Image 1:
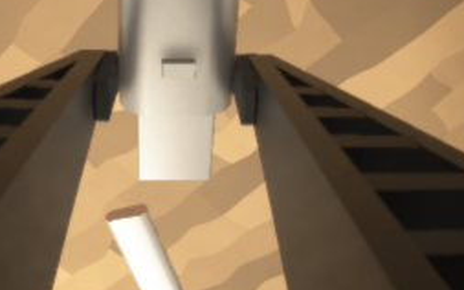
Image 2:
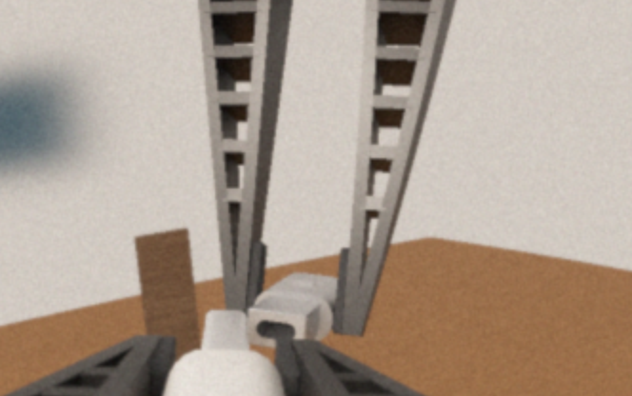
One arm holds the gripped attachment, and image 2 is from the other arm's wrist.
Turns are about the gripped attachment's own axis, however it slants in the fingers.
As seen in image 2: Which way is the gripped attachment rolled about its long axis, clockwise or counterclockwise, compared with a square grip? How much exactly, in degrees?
3 deg clockwise
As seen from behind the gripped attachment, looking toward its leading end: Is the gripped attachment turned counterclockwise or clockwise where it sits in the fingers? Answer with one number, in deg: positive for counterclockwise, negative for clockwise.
3
